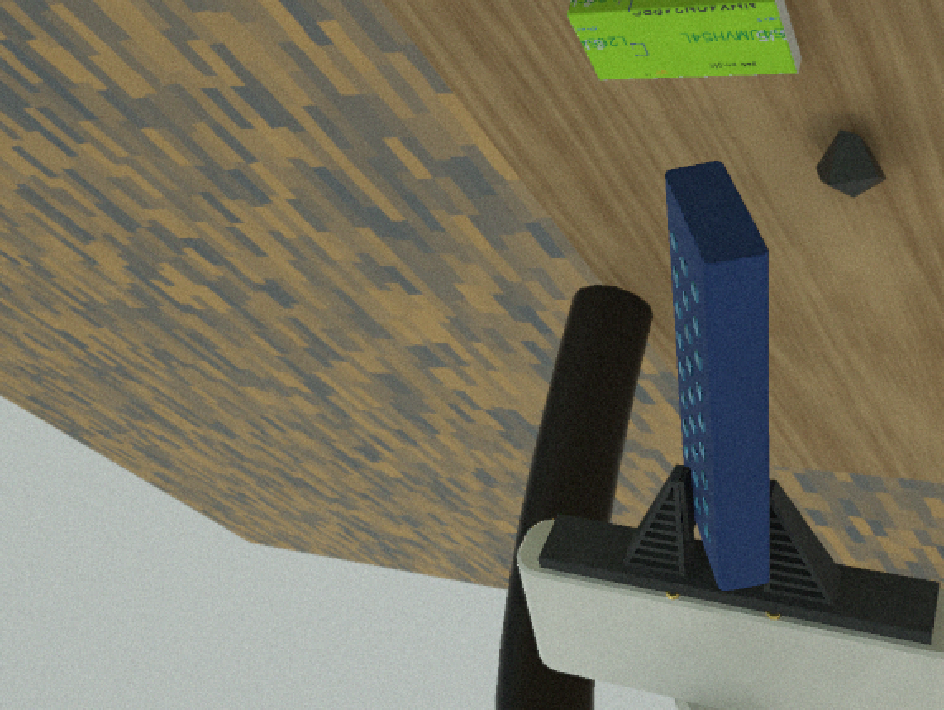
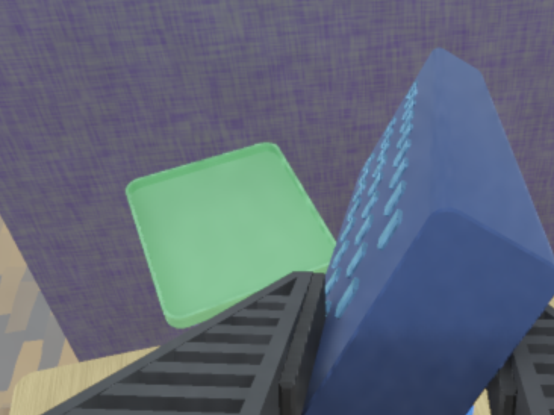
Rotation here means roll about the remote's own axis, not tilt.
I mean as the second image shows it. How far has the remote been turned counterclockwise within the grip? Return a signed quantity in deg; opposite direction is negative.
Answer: -28

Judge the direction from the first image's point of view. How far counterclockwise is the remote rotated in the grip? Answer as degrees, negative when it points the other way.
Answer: 28

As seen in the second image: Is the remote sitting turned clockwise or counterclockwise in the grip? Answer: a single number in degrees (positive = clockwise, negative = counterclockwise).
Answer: 28

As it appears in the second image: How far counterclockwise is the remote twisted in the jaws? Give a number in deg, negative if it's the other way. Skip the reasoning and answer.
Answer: -28
